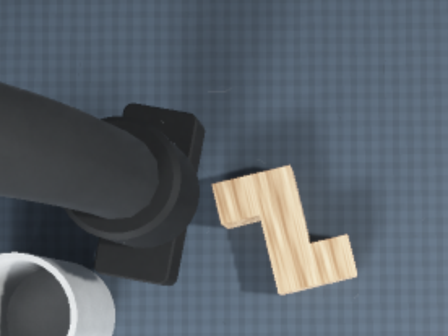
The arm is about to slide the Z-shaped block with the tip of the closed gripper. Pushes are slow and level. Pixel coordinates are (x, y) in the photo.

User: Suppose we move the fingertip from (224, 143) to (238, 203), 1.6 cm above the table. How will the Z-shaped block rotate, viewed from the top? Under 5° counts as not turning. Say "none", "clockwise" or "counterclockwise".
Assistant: counterclockwise
